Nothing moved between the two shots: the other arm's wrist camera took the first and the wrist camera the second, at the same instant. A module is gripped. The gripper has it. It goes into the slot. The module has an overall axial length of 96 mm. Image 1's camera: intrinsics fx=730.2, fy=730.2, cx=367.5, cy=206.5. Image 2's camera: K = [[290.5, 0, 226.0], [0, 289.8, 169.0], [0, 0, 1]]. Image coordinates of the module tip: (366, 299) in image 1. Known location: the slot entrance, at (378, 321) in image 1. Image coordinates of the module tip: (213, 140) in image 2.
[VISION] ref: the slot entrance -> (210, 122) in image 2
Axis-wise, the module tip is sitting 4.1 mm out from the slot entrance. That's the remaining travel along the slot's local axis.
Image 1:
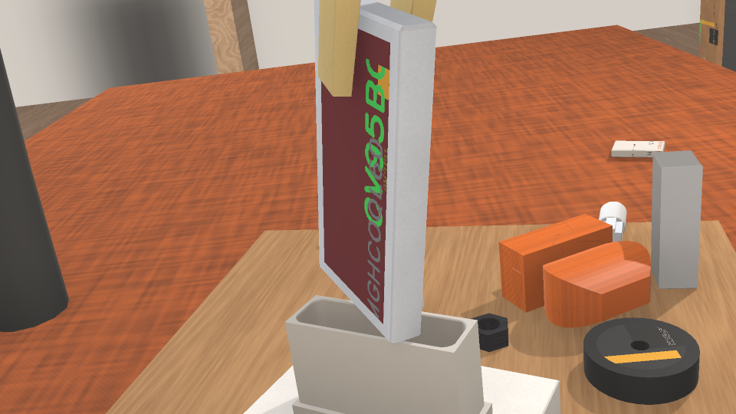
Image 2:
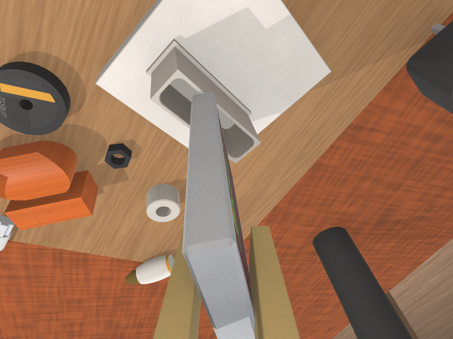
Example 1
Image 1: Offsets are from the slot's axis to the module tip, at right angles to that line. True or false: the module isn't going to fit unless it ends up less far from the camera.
True

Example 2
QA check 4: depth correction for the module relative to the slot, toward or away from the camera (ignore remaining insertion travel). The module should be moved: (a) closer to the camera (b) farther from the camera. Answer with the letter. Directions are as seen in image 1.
a

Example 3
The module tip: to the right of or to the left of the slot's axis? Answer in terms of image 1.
left

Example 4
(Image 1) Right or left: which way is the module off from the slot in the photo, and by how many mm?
Left, 2.9 mm

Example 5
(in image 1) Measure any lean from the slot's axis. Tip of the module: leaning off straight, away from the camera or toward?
Away

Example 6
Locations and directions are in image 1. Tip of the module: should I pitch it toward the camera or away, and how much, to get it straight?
Toward, 6°

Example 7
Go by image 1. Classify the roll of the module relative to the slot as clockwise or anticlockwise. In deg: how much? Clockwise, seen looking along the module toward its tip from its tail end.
clockwise, 33°

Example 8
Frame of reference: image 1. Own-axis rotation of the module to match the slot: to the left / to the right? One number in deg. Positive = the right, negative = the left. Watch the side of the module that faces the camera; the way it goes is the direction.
+33

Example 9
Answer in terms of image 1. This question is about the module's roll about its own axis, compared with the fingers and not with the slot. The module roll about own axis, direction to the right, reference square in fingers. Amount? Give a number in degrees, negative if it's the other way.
+11
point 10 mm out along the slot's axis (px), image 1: (374, 293)
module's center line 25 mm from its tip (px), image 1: (367, 233)
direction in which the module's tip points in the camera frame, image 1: [-0.01, 0.89, 0.45]
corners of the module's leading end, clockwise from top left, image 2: (193, 96), (211, 92), (230, 177), (215, 180)
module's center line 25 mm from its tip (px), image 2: (216, 166)
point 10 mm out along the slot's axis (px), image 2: (213, 133)
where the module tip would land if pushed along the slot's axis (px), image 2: (212, 136)
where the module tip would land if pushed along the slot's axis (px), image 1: (367, 310)

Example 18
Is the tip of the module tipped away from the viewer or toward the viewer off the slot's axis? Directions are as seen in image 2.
away
